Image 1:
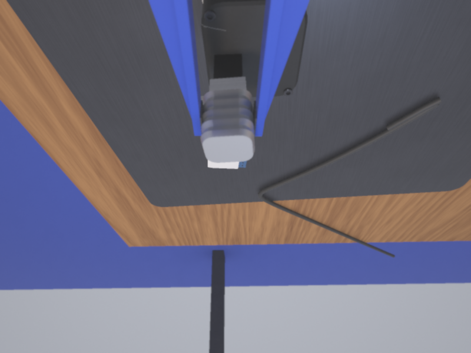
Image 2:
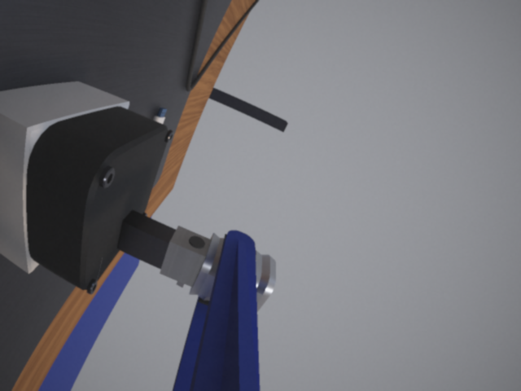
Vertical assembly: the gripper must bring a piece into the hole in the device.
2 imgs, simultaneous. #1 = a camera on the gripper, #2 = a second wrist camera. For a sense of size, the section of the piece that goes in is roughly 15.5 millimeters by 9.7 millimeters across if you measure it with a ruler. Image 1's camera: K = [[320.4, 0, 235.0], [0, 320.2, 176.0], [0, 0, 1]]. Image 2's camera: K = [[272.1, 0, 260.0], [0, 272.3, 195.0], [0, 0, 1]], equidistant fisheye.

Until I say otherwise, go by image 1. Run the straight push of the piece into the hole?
Not yet. Twist the piece 3 degrees clockwise, as seen from its tail end. Then slide it straight in.
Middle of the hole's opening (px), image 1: (228, 61)
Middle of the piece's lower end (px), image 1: (228, 61)
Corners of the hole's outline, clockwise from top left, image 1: (214, 54), (242, 53), (242, 68), (215, 69)
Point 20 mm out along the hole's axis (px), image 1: (228, 85)
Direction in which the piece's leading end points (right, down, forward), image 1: [-0.01, -0.84, 0.54]
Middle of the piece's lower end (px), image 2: (124, 229)
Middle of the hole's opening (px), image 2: (124, 229)
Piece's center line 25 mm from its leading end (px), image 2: (178, 254)
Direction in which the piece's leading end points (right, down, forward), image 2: [-0.90, -0.40, -0.16]
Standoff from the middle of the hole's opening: 0.1 mm
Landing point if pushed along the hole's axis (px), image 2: (124, 229)
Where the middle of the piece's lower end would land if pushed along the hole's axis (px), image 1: (228, 61)
